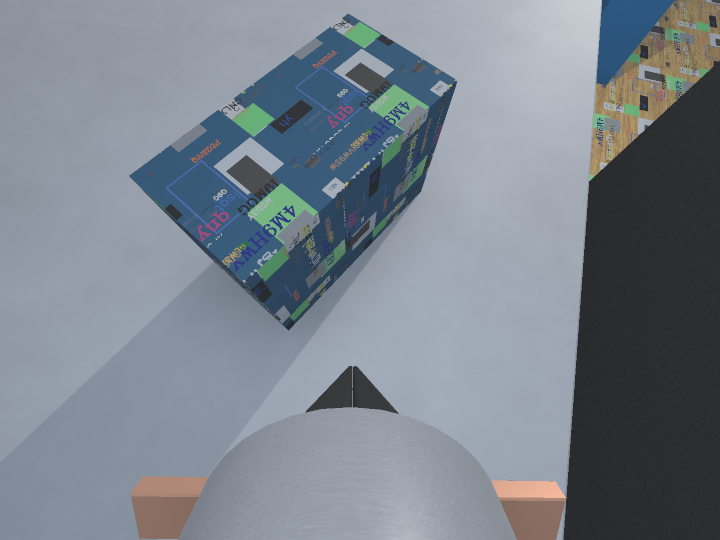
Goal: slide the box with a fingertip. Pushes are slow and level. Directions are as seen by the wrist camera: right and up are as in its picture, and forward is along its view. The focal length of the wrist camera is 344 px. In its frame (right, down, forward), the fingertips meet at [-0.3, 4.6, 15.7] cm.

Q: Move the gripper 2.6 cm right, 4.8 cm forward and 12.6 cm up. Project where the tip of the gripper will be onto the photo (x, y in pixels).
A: [398, 137]

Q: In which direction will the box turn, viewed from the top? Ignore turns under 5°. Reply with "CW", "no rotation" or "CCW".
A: CCW

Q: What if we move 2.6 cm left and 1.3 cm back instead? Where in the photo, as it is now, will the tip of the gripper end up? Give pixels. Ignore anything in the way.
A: [289, 380]

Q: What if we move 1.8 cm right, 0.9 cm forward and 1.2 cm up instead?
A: [390, 340]
